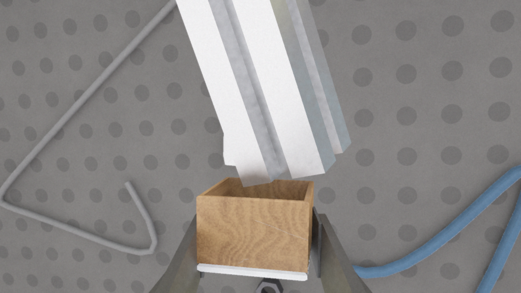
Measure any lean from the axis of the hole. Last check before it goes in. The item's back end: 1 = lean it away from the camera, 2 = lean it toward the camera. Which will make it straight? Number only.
1
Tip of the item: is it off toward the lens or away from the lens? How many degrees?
Away from the lens, 5°
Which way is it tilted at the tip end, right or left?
right
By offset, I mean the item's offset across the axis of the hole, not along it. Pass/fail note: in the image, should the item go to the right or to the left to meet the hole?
To the left
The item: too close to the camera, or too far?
Too far
